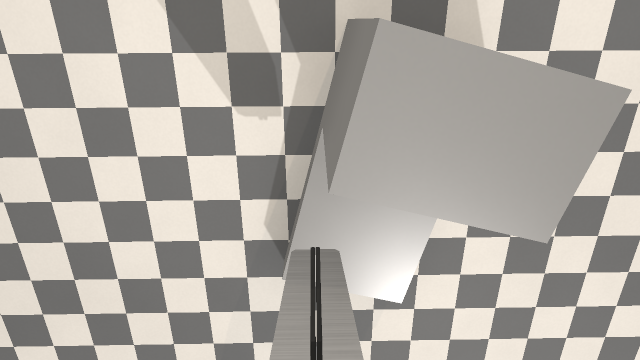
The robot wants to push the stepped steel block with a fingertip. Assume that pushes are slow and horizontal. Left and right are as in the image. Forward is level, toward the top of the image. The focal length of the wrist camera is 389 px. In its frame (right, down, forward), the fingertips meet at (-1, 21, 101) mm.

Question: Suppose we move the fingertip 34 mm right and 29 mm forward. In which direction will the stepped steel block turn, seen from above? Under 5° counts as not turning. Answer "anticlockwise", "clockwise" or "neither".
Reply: anticlockwise

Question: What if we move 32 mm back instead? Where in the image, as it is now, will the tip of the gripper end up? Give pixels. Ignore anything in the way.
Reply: (315, 352)

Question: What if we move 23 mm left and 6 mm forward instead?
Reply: (226, 241)

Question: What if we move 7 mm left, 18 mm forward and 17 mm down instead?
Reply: (289, 171)
